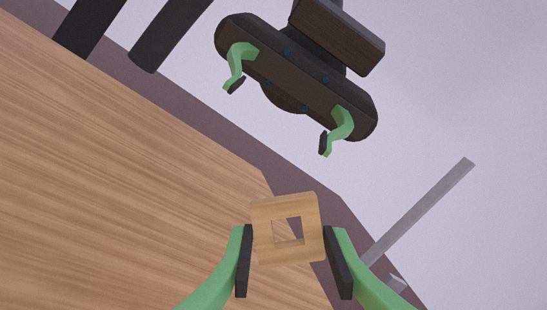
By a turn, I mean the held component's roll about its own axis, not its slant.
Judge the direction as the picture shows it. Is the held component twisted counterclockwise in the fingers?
Yes
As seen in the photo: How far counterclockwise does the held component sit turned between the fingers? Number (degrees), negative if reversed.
+10
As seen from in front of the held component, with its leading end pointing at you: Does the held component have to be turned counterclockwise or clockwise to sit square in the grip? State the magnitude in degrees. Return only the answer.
Counterclockwise, 10°
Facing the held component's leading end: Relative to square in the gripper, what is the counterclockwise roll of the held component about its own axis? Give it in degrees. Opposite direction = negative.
-10
